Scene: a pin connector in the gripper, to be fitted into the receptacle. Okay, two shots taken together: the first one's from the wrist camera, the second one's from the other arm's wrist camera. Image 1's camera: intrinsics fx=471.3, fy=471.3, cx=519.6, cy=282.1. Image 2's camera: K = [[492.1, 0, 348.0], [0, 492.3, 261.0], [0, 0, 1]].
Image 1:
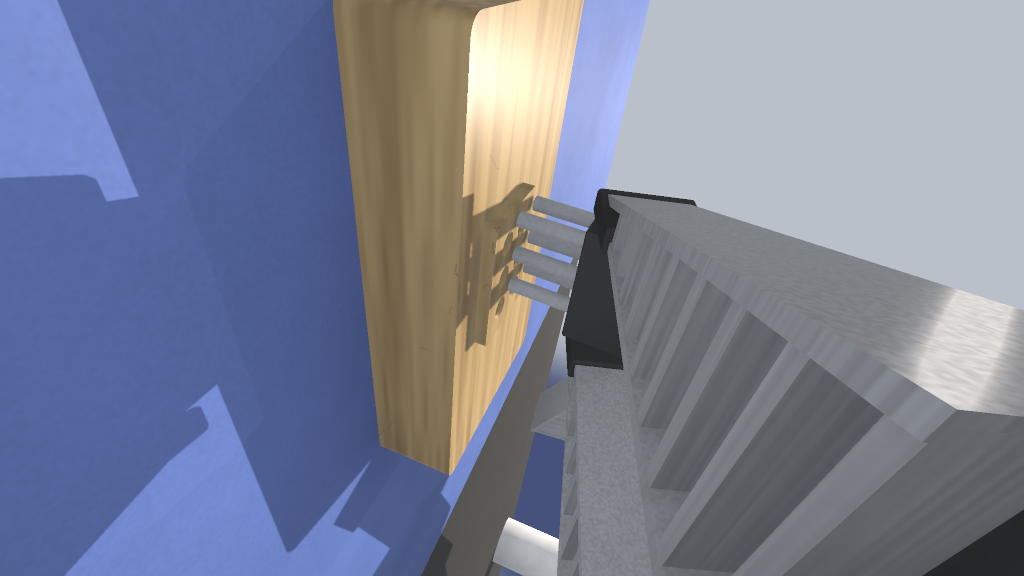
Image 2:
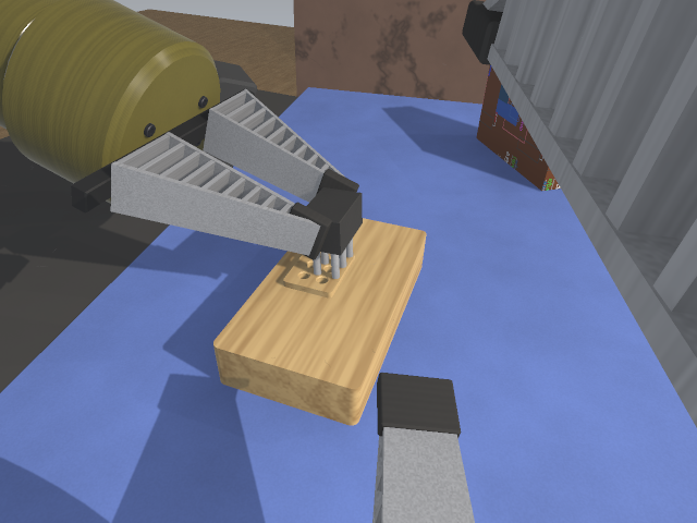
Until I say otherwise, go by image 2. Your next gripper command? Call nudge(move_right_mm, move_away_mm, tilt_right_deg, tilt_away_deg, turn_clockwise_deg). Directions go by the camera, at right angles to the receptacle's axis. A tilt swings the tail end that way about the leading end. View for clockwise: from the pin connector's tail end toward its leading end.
nudge(-5.6, -1.1, 3, -1, 0)
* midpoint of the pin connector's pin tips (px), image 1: (522, 244)
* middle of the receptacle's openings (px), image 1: (511, 267)
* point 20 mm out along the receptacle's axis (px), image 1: (604, 296)
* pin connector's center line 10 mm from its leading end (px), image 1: (567, 259)
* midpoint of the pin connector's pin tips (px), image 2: (334, 264)
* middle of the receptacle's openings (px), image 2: (320, 266)
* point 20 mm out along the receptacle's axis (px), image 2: (320, 225)
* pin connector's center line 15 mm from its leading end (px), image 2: (332, 233)
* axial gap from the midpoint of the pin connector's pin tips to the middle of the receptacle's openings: 0.5 mm
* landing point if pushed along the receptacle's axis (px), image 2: (334, 264)
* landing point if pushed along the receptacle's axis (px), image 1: (520, 243)
